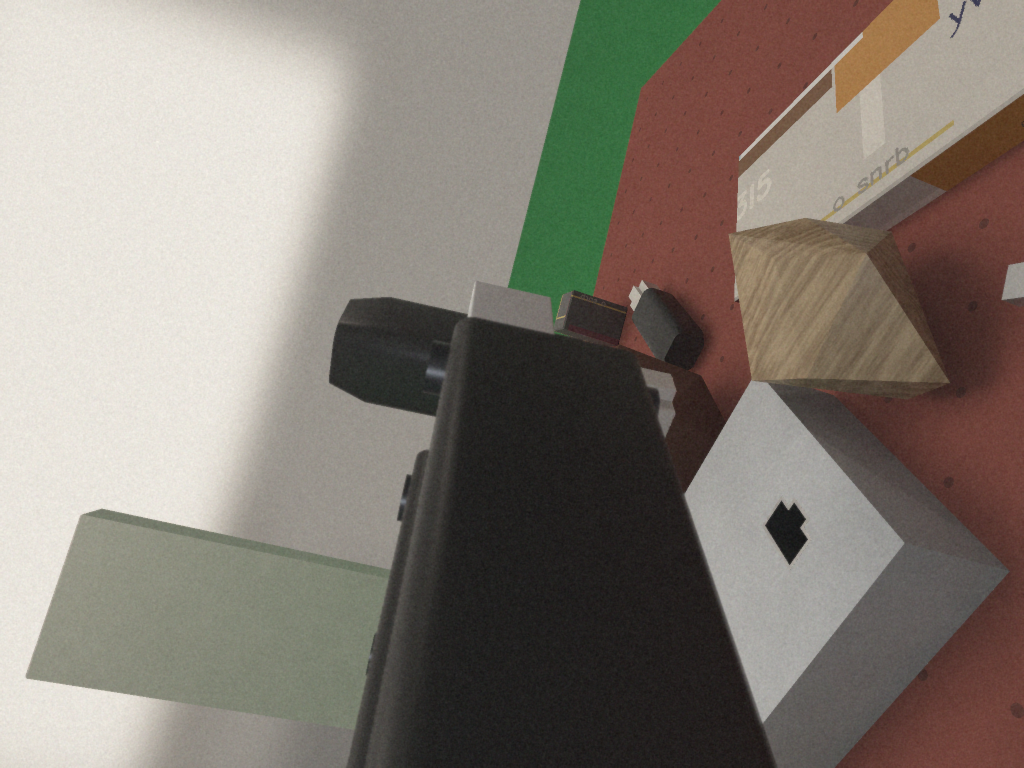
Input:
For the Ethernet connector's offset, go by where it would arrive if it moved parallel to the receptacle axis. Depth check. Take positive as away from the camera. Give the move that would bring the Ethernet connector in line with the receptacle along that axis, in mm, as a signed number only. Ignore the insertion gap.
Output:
+15.4
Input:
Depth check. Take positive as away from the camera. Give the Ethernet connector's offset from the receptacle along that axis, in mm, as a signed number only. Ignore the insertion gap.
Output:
-15.4
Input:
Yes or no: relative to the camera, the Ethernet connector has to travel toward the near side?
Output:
No
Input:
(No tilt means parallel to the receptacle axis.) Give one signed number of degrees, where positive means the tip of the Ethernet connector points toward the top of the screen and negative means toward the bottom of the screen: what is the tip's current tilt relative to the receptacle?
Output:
4
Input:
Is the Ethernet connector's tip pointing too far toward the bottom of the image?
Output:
No
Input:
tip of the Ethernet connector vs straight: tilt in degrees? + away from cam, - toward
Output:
-8°
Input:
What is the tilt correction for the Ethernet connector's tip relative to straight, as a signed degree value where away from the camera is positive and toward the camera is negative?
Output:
+8°
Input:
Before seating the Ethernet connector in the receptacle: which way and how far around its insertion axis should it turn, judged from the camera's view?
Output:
counterclockwise 5°
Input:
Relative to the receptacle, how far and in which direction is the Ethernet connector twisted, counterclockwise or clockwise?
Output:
It's twisted 5° clockwise.
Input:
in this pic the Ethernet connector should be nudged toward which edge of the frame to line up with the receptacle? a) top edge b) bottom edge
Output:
b
